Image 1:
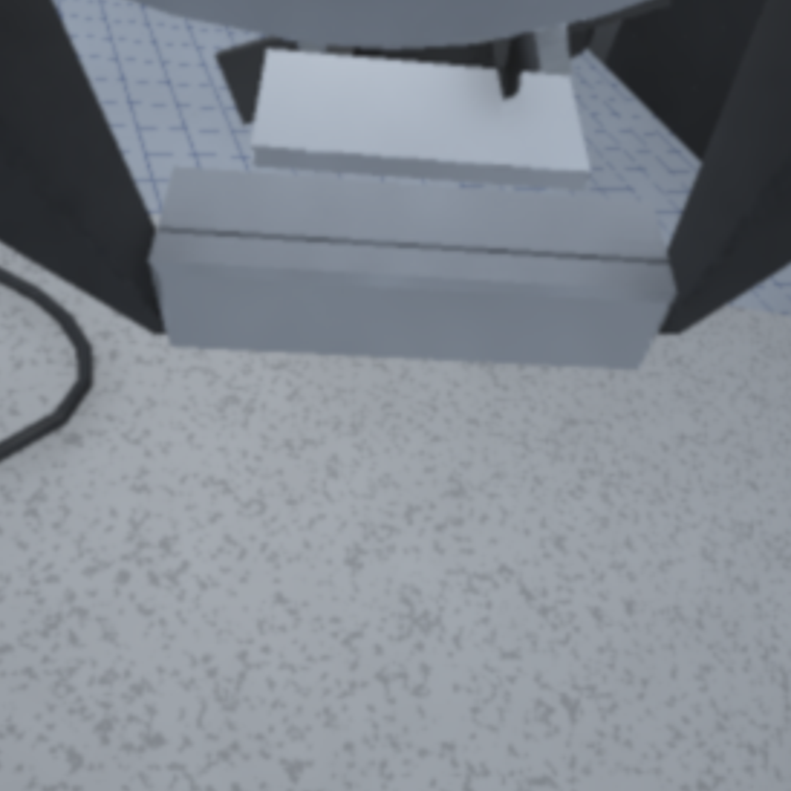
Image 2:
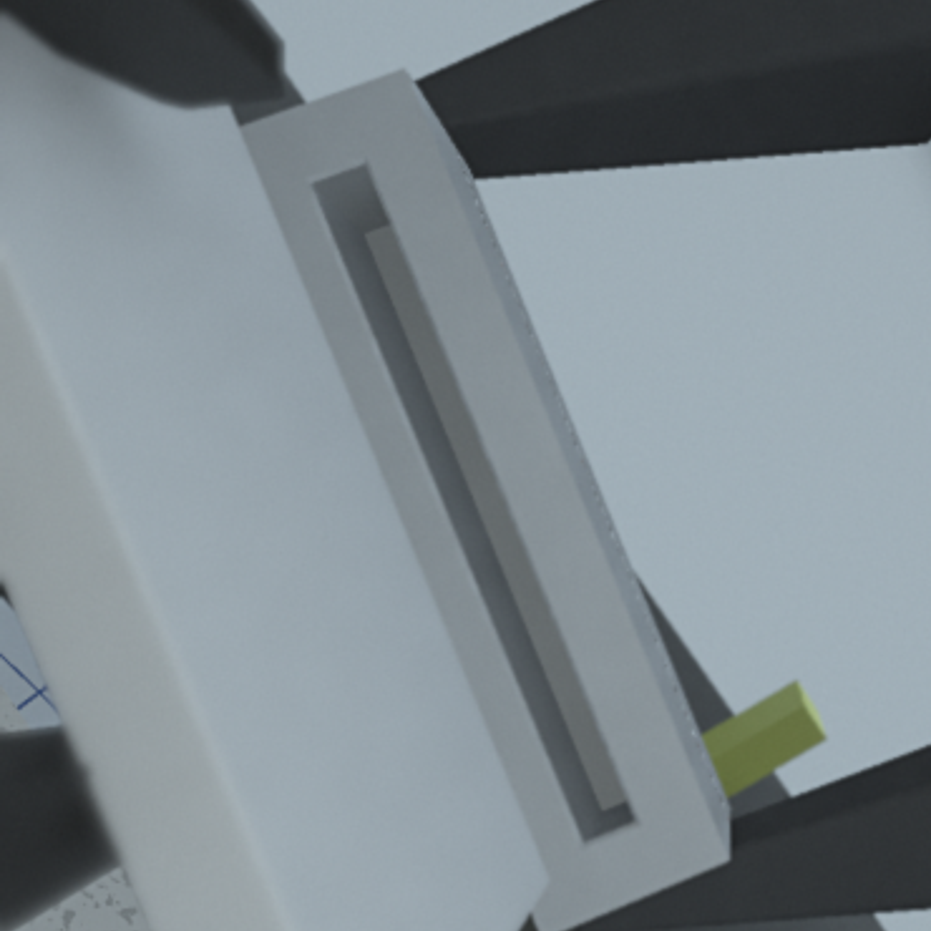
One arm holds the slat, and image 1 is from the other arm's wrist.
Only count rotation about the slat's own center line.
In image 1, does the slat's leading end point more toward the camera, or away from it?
toward
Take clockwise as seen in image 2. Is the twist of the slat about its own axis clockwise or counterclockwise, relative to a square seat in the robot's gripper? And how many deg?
counterclockwise, 22°
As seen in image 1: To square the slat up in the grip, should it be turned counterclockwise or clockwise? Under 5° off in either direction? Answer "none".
counterclockwise
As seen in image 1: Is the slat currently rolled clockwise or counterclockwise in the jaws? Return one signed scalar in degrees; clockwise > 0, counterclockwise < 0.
22
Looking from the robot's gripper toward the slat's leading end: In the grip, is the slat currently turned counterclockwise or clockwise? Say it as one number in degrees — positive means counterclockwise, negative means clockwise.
22
